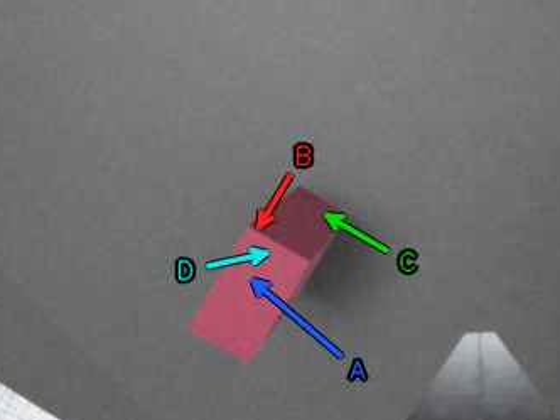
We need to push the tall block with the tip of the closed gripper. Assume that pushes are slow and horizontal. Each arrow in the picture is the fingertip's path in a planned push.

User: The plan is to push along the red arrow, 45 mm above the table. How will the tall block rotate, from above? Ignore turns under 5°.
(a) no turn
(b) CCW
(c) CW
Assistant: b
